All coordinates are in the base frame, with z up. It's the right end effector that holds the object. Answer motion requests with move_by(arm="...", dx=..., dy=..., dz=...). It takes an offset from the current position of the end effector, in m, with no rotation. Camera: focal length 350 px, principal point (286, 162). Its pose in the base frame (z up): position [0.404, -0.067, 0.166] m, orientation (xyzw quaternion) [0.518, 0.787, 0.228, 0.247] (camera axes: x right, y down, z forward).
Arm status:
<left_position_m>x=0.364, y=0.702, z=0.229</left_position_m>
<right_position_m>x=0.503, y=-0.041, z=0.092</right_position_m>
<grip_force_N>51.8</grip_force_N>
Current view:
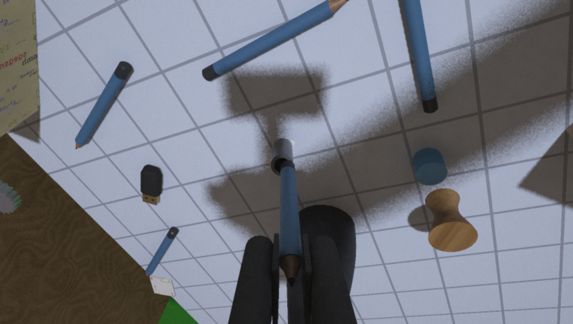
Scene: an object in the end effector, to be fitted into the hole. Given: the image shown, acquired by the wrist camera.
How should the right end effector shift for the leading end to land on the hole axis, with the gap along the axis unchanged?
move_by(arm="right", dx=0.001, dy=-0.003, dz=0.000)

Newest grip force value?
51.8 N

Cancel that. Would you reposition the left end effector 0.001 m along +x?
move_by(arm="left", dx=0.001, dy=0.000, dz=0.000)
